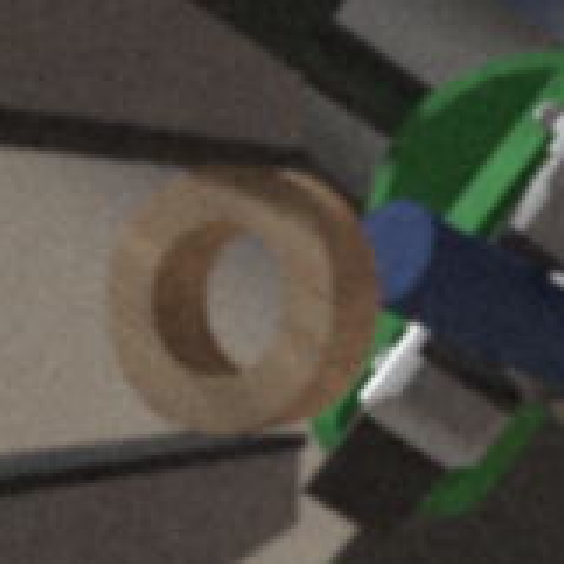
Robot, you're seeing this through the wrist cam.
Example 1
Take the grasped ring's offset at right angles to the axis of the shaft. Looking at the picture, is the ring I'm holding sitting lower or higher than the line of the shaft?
lower
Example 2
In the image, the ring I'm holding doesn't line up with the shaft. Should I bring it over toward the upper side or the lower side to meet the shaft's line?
upper
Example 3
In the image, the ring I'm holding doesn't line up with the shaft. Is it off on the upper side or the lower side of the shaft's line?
lower
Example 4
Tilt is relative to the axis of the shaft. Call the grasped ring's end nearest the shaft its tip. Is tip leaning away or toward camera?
away
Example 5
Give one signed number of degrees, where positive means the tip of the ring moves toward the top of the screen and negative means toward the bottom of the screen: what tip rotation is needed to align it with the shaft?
-14
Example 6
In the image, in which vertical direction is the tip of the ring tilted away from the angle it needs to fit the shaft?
Up
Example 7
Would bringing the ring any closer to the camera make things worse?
Yes
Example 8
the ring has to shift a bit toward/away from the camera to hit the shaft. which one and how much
away, 3 mm
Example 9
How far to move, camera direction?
3 mm away from the camera.
